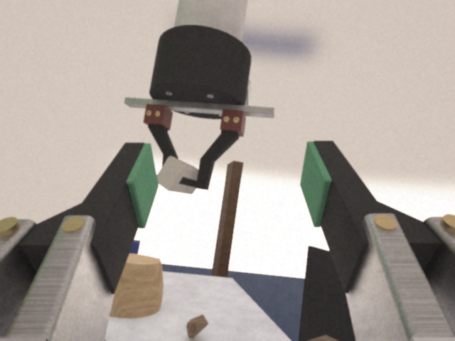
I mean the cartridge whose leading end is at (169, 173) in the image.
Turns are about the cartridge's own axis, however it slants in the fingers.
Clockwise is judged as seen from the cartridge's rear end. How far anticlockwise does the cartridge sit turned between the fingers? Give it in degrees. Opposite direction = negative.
26
